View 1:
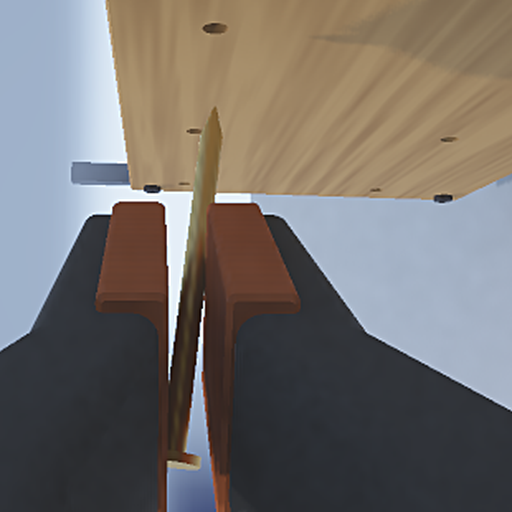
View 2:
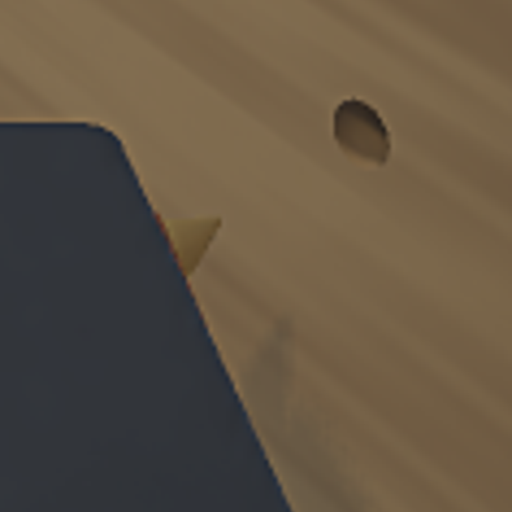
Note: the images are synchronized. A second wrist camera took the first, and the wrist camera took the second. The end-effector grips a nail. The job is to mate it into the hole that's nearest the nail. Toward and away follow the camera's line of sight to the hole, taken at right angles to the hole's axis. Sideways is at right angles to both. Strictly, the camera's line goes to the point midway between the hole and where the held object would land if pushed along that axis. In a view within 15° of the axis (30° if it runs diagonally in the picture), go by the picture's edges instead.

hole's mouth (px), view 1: (215, 28)
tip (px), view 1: (215, 107)
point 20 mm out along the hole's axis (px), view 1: (211, 187)
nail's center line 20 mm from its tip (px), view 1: (196, 262)
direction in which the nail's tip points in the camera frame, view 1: [0.13, -0.92, 0.37]
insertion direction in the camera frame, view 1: [0.03, -0.99, 0.13]
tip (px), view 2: (218, 220)
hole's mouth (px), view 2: (361, 134)
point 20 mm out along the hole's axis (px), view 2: (19, 254)
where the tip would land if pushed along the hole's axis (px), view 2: (392, 157)
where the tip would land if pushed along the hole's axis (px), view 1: (216, 22)

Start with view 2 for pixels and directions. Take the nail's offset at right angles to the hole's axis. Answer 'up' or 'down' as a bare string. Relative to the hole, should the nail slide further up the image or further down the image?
up

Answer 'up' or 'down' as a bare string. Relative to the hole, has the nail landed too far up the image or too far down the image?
down

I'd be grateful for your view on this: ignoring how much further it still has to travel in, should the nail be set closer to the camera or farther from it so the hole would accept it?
farther

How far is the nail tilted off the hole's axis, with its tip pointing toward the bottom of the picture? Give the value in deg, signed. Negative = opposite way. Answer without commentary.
-7

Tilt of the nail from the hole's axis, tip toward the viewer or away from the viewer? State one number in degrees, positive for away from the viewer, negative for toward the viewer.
14

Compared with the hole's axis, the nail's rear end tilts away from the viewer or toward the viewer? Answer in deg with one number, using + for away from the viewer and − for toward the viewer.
-14

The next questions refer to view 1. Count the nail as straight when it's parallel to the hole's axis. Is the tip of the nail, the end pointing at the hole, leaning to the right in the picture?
Yes

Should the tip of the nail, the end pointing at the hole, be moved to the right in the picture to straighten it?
No
